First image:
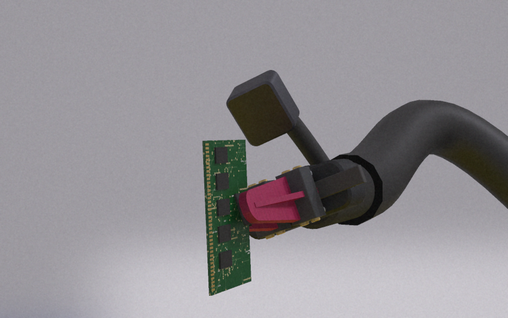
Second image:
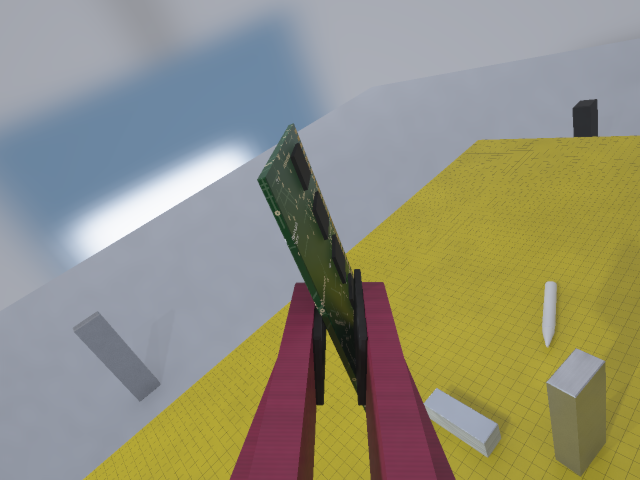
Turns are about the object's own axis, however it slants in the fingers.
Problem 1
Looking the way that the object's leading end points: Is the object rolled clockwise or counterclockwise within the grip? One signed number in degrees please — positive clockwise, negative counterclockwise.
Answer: -18.8
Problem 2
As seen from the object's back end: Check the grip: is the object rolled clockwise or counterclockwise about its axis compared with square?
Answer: Counterclockwise
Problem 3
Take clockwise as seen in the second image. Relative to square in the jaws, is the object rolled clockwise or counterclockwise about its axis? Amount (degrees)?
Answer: Counterclockwise, 18.8 deg
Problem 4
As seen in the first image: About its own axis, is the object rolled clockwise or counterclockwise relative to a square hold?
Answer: Clockwise
